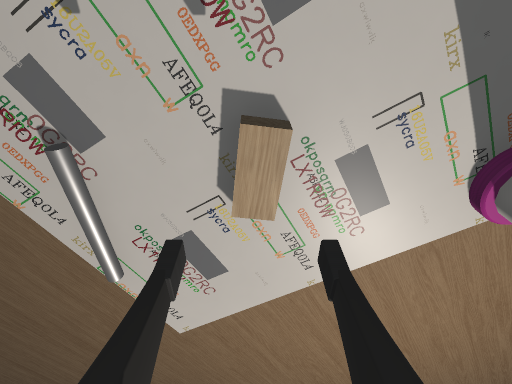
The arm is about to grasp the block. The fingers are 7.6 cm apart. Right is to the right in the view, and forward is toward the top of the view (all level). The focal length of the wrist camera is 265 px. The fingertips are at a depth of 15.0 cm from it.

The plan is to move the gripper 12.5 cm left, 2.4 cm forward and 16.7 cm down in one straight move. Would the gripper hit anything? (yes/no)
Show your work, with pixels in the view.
Path of the gripper's tip: (252, 250) to (133, 121)
Height above the table: 13.3 cm to -3.5 cm
After 16.7 cm, a finger hits the table at (196, 129).
Answer: yes

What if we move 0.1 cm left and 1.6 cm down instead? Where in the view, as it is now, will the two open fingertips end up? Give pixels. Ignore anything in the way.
(189, 231) and (312, 231)

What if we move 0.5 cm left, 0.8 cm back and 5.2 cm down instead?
(195, 208) and (297, 208)

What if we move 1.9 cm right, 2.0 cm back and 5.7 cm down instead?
(228, 217) and (324, 217)
